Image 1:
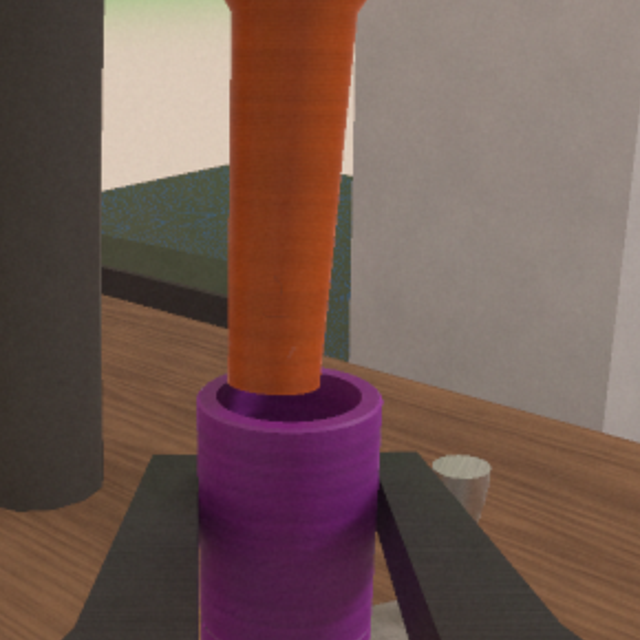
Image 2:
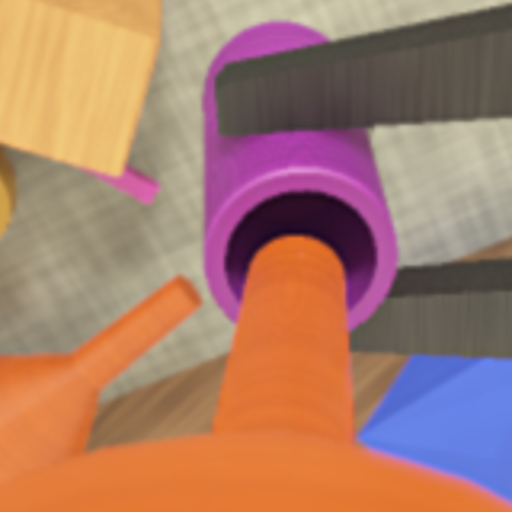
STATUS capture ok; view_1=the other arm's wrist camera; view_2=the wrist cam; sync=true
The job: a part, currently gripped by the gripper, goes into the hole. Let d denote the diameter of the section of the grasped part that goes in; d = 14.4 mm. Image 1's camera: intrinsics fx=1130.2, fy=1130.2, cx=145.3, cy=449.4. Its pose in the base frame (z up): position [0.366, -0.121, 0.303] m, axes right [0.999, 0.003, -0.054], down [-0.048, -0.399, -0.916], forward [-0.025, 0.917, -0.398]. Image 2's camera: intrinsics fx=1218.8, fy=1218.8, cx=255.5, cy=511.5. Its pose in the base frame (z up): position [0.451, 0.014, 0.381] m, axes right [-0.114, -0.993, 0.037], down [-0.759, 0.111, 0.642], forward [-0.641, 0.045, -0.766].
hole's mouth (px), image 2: (300, 262)
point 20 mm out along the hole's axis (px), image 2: (313, 350)
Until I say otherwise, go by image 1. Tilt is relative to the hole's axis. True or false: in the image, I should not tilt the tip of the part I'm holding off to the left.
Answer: True
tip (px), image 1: (273, 383)
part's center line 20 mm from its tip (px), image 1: (282, 221)
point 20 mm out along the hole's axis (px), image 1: (291, 236)
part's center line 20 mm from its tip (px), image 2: (289, 366)
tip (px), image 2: (296, 282)
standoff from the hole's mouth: 1.3 mm
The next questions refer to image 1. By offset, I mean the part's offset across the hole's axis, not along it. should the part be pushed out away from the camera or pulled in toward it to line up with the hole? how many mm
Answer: pulled in toward the camera, 0.6 mm
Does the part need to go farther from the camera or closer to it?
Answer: Closer to the camera, by 0.6 mm.
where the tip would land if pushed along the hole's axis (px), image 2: (295, 276)
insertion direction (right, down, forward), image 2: [-0.04, -0.63, 0.78]
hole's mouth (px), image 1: (288, 394)
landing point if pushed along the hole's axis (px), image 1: (273, 392)
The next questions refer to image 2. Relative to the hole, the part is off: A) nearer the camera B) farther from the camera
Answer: B
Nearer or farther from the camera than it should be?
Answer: farther
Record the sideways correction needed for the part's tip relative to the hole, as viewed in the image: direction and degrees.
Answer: Left, 5°
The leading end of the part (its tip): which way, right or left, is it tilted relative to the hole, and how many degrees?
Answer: Right, 5°
